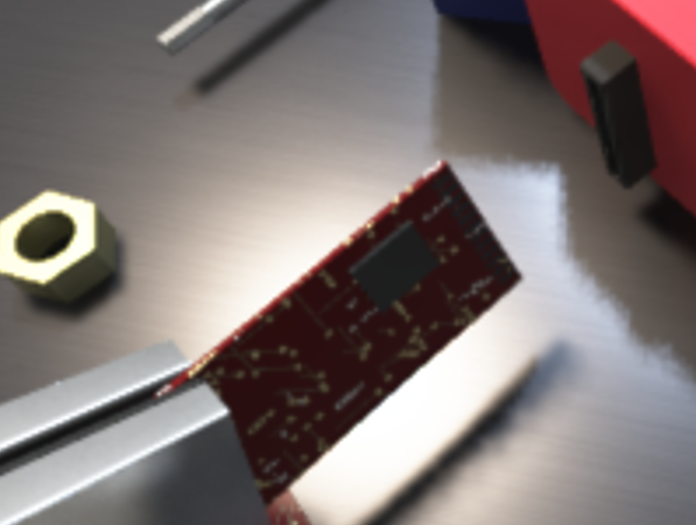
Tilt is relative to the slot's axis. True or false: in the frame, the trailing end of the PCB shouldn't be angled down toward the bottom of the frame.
True
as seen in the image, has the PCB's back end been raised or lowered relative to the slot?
it's been lowered.
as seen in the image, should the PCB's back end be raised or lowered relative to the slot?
it should be raised.
